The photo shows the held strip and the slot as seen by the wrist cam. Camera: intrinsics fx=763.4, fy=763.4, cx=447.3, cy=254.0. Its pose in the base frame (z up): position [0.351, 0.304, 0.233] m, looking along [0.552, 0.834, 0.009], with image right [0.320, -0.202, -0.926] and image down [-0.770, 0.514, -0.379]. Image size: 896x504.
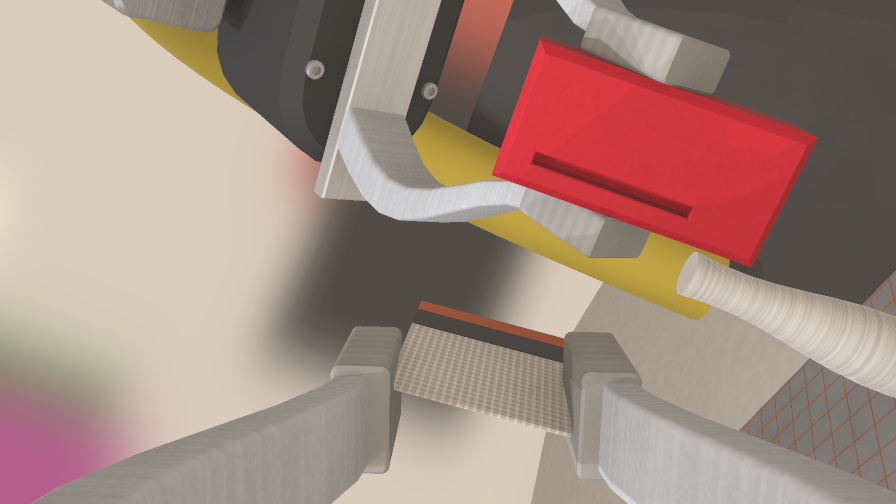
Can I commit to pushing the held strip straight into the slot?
Not yet. Twist the held strip 5° clockwise, as seen from its tail end. Move the held strip 22 mm to the right and 26 mm toward the viewer. Then push it straight in.
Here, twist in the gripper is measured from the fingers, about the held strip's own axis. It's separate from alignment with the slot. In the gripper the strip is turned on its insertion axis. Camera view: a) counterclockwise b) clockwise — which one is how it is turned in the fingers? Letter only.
b
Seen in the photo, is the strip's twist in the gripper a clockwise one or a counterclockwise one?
It's a clockwise twist.
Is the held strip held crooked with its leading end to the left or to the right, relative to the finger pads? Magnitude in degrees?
6° right
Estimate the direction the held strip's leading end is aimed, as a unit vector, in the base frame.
[0.81, 0.58, 0.01]
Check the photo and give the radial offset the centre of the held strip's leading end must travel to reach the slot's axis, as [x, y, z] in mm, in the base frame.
[18.9, -26.2, -10.0]
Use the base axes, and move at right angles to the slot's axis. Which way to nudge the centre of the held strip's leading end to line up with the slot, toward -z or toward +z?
-z
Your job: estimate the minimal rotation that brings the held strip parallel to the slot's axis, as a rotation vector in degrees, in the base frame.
[0, 0, 0]
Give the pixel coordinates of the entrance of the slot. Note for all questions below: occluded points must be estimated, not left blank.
[612, 185]
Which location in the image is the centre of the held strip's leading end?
[494, 322]
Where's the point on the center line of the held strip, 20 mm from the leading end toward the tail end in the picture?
[485, 371]
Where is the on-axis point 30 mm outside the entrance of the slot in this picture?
[626, 236]
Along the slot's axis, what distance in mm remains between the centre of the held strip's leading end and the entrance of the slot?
Hard to tell when looking along the axis: about 0 to 11 mm. A side view would help.
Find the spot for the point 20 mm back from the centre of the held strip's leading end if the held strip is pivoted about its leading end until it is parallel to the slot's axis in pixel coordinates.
[485, 371]
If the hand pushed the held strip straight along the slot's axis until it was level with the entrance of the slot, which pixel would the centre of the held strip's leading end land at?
[495, 312]
